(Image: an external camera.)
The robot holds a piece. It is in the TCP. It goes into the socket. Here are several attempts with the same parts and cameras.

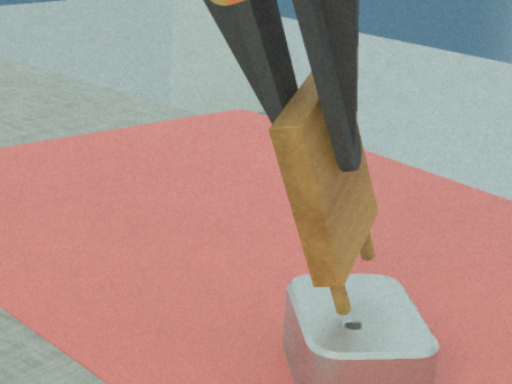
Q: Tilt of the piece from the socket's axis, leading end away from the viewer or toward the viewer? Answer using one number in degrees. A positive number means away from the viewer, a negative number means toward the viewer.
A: +11
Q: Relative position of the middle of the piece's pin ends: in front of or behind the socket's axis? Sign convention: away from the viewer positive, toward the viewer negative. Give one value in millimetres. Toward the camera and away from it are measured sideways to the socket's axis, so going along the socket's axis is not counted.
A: +3.9
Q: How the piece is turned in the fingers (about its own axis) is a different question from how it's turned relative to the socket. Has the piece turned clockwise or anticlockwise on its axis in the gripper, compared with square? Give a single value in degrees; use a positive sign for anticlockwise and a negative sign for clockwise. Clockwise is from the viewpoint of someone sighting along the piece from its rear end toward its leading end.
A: -7
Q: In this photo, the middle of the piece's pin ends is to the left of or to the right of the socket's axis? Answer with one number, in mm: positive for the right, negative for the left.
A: +3.9
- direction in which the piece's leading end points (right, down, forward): [0.23, 0.84, 0.49]

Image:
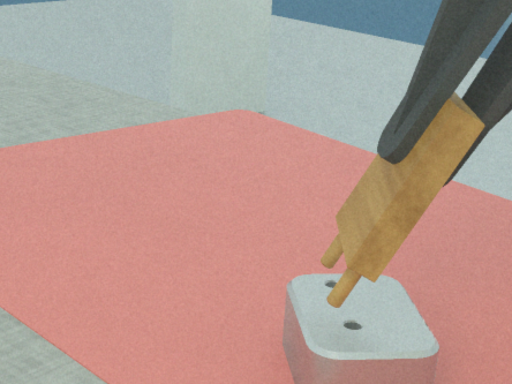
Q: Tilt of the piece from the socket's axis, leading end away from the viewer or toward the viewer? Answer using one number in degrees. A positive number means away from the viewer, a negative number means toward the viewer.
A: -5
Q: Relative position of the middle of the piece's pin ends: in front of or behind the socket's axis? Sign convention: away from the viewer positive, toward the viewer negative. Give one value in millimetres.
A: -12.3
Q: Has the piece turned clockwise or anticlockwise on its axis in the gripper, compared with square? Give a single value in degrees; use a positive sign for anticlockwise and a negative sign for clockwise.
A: -8
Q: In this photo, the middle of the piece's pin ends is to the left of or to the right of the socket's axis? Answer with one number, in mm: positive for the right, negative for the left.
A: -5.3
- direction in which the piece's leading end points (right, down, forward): [-0.54, 0.80, 0.26]

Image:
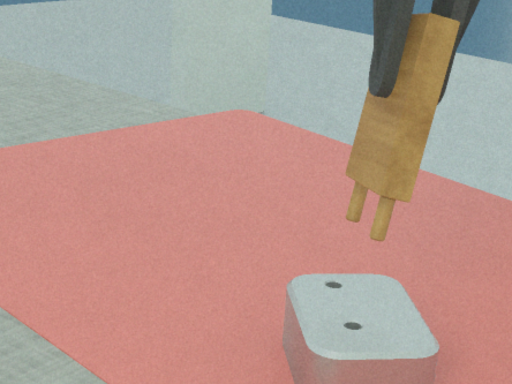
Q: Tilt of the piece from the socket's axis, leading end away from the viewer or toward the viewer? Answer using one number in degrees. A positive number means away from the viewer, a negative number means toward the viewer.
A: -13
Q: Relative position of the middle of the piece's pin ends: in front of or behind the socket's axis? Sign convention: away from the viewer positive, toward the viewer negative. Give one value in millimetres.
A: +2.6
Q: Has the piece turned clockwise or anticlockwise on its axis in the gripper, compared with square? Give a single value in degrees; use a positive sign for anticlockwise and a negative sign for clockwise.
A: 0
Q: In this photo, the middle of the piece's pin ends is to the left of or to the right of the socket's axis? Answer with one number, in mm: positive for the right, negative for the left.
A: +4.3
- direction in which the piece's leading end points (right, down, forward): [-0.26, 0.96, 0.13]
